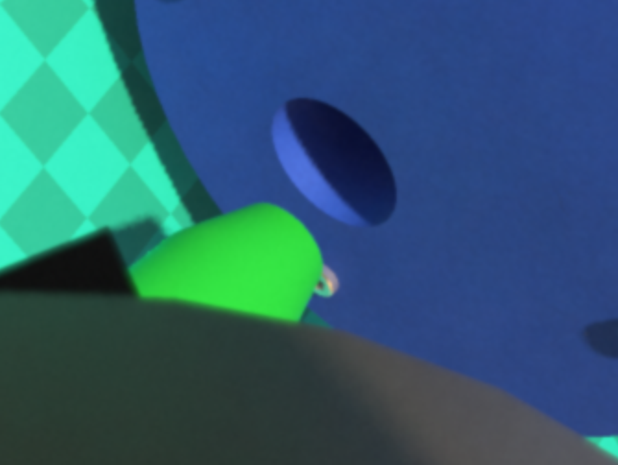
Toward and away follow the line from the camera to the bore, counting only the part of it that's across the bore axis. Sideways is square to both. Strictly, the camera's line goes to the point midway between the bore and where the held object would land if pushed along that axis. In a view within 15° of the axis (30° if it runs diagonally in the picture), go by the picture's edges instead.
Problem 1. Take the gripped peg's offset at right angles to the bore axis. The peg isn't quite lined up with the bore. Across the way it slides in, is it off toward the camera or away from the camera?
away
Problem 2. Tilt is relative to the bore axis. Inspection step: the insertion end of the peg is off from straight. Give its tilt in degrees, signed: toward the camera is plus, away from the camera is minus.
-4°
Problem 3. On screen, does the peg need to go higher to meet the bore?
Yes
